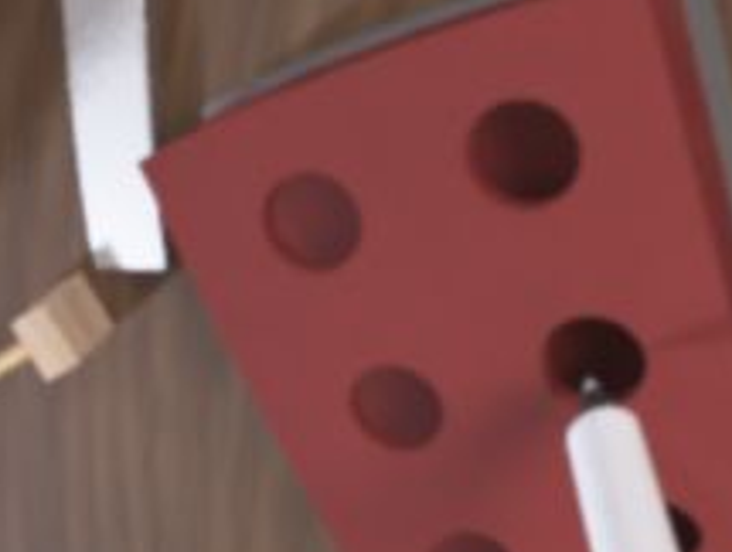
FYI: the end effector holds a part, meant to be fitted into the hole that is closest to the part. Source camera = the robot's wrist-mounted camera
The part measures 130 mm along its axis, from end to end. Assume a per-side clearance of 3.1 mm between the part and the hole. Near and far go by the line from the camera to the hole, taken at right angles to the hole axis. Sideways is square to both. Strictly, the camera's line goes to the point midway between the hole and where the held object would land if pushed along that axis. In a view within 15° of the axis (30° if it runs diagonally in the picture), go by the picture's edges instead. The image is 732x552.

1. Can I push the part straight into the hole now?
Not yet. Swing the part's back end 21° left, pivoting on its leading end. Then slide it straight in.
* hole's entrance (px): (593, 365)
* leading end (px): (589, 382)
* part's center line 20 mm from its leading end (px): (612, 469)
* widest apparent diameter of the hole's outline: 107 px
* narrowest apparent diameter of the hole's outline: 91 px
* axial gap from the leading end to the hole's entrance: 4 mm
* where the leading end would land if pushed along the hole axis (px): (595, 369)
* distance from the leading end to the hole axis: 1 mm
